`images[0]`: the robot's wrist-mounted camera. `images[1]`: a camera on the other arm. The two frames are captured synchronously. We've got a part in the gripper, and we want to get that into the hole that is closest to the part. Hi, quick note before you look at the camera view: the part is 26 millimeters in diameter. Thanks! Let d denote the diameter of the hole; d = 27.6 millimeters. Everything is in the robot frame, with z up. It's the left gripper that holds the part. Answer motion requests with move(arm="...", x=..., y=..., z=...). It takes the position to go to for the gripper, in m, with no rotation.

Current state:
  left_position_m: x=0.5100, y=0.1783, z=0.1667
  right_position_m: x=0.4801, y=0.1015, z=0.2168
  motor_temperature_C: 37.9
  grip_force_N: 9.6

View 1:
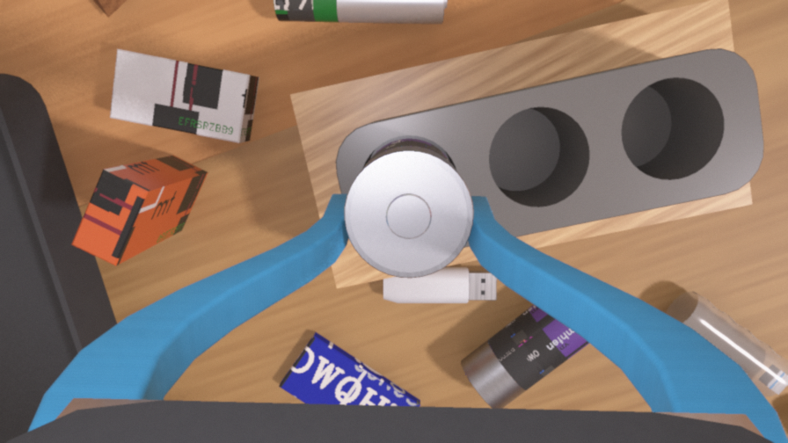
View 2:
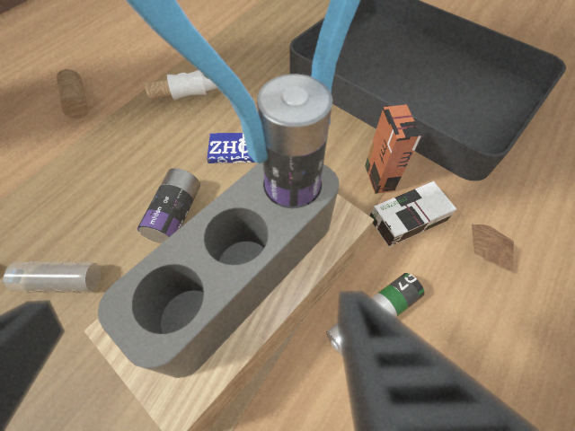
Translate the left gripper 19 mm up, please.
move(arm="left", x=0.5100, y=0.1783, z=0.1857)
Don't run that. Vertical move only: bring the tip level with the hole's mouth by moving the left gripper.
move(arm="left", x=0.5100, y=0.1783, z=0.1665)
